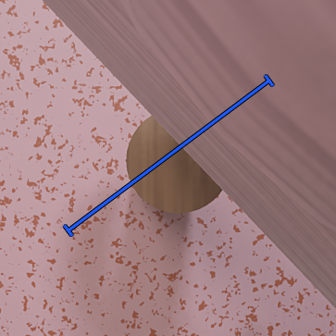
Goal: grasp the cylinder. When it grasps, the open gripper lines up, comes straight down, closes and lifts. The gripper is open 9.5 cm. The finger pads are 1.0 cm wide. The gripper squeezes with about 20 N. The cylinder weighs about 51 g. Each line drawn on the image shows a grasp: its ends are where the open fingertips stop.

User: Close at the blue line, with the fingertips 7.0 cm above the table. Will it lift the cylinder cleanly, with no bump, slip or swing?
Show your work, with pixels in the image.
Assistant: Open fingertips: (68, 230) and (269, 80)
Way in: clear.
The fingers overlap it by 2.6 cm from their tips.
Width at the pads: 3.3 cm
Once gripped, the pads press on it head-on.
Weight: about 51 g
Center of mass: (168, 169), 0.4 cm horizontally from the middle of where it's gripped
The pads can hold that.
Answer: Yes.
